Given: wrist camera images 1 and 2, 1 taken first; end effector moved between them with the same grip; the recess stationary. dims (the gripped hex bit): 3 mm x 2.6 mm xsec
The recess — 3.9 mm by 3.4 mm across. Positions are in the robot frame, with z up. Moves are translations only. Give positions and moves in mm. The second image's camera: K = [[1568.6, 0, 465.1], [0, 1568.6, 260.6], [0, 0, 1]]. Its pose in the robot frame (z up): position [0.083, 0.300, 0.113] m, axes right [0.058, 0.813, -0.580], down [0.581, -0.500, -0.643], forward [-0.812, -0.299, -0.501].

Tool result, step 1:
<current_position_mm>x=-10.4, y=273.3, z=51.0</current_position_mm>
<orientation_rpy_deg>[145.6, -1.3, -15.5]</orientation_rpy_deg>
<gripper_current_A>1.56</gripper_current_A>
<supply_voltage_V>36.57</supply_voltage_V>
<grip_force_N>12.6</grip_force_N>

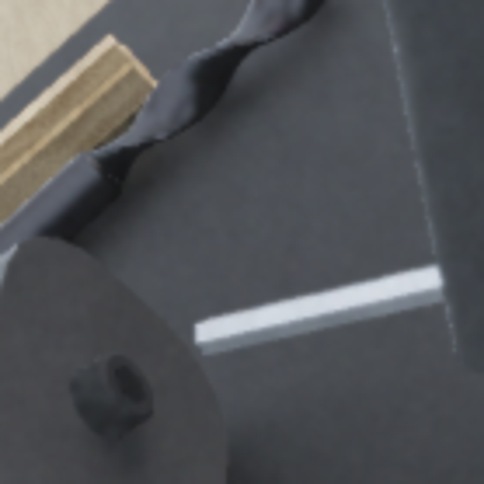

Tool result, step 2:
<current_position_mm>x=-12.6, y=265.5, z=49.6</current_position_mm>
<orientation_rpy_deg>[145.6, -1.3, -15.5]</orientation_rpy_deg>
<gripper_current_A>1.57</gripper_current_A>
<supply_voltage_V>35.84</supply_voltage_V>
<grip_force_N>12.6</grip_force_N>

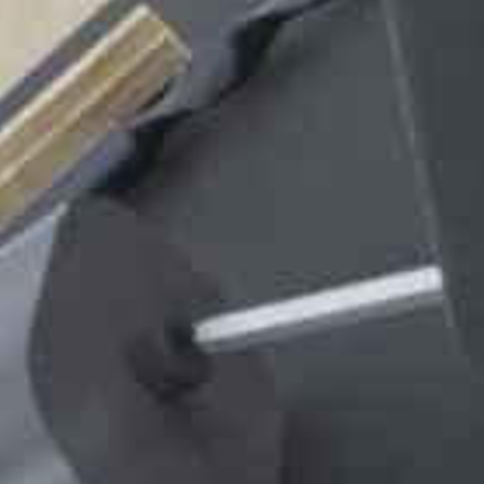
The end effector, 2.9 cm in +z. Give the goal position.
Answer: x=-12.6, y=265.5, z=78.6
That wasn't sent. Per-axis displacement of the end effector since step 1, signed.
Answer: x=-2.2, y=-7.8, z=-1.4
